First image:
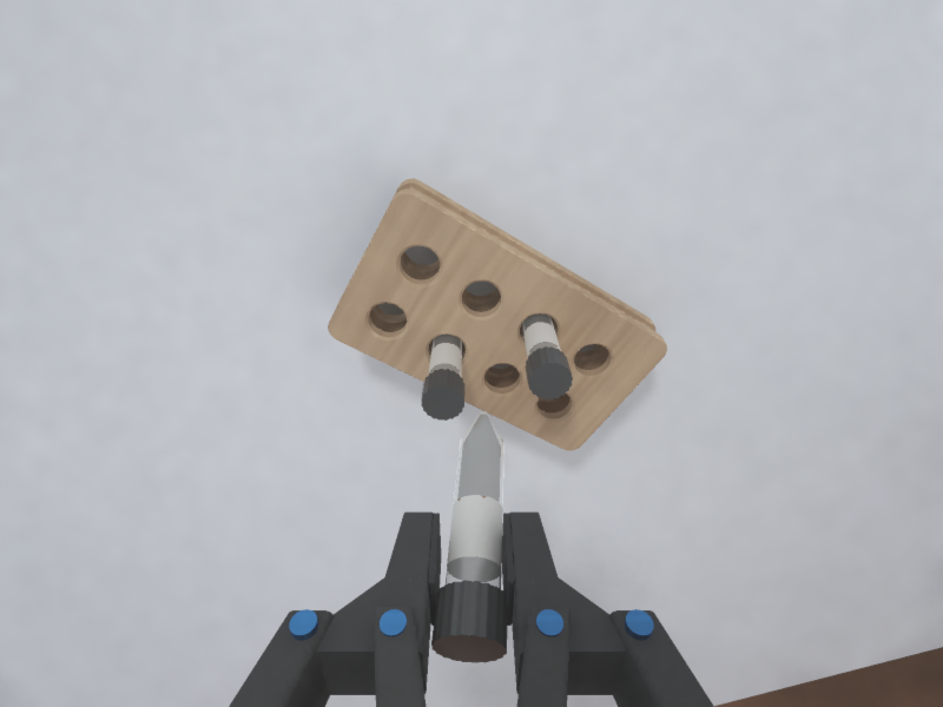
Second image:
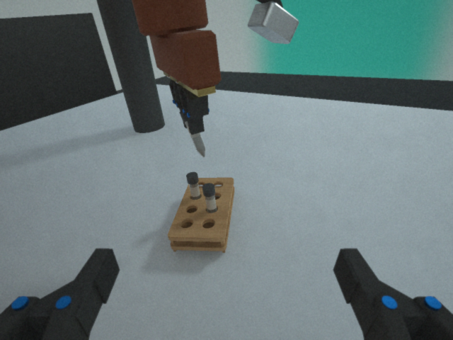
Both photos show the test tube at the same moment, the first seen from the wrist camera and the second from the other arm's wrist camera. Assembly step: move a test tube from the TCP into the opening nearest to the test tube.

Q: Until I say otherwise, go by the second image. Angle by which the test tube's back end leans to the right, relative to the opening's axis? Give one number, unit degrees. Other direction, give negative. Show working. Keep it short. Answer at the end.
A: Tip at (204, 157)
20 mm back along its center line: (198, 142)
If it were straight, that would be at (201, 141)
The difference has a component of 3.5 px to the left
At about 0.89 px/mm, that's 3.5 / 0.89 = 3.9 mm
Its back end leans asin(3.9 / 20) = 11° that way, so its tip points to the right
Final answer: -11

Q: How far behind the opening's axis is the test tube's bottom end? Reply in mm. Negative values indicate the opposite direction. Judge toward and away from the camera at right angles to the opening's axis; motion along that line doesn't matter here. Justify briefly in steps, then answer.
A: The second image: tip at (204, 157), opening at (214, 195)
The first image: tip at (483, 414), opening at (481, 300)
Let g be the gap along the axis, d the offset away from the second image's camera, and s the offset to the right in the second image
s ≈ -5.9 mm
In the second image it looks 46.7 mm out along the axis: 0.8 g + 0.59 d + 0.01 s = 46.7
In the first image it looks -0.6 mm across the axis (right is positive): -0.94 d + 0.33 s = -0.6
Solving: g = 59.5 mm, d = -1.4 mm
Final answer: -1.4

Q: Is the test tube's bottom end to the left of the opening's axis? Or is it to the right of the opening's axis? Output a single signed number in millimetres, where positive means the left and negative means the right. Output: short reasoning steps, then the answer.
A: Tip at (204, 157), opening at (214, 195)
Gap along the axis ≈ 59.2 mm
Pushed straight in, it lands at (210, 197)
Its miss has a component of 4.6 px to the left
Scale that way ≈ 0.78 px/mm
Offset = 4.6 / 0.78 = 5.9 mm
Final answer: 5.9
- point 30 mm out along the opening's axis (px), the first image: (483, 341)
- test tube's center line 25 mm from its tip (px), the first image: (478, 494)
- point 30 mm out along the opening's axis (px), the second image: (212, 176)
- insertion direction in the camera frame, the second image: [0.09, 0.85, 0.52]
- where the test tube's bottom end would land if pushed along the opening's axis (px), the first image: (480, 315)
